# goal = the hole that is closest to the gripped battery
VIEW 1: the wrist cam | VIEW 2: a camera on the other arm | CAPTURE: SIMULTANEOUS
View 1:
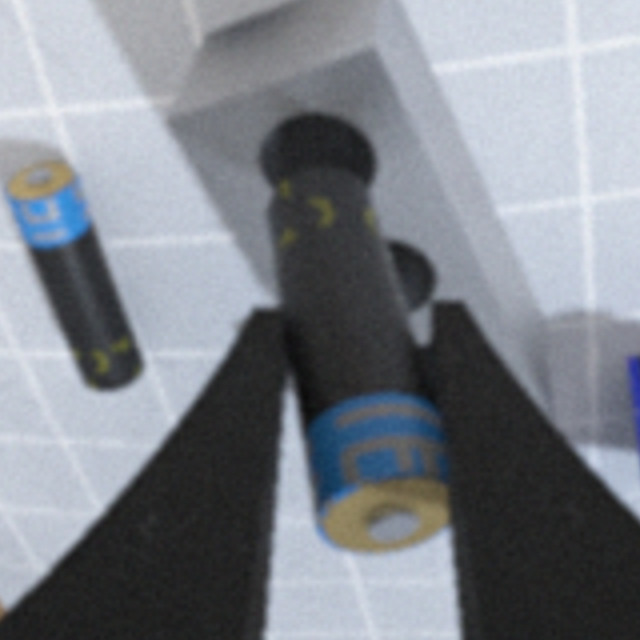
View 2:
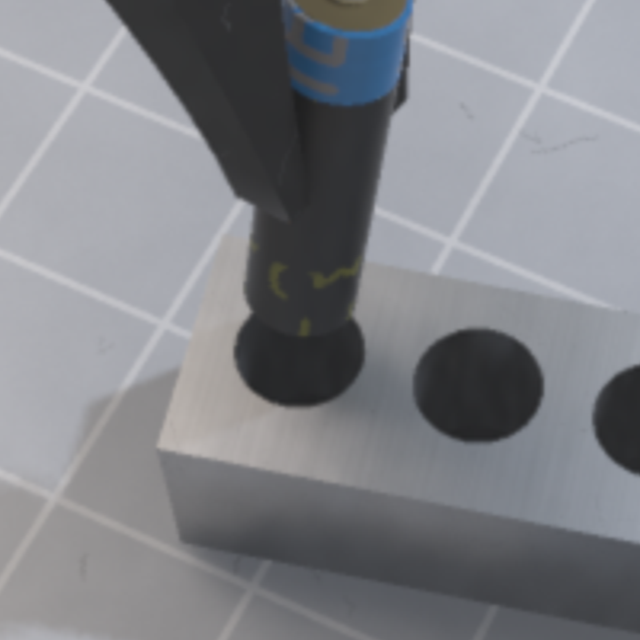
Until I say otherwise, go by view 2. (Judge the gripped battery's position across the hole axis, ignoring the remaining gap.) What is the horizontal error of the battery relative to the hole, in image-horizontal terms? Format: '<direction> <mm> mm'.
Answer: right 0.8 mm
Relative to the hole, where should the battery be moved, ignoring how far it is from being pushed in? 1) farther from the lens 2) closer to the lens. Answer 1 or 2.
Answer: 2
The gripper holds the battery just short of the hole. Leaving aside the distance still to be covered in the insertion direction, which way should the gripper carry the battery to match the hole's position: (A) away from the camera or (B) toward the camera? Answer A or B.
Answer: B
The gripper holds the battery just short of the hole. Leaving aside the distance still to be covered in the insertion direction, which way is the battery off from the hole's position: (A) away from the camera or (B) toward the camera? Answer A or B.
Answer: A
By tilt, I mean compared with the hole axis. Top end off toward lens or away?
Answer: away
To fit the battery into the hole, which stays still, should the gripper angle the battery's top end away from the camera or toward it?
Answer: Angle the top end 10 degrees toward the camera.
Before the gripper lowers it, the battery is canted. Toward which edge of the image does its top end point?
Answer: Right
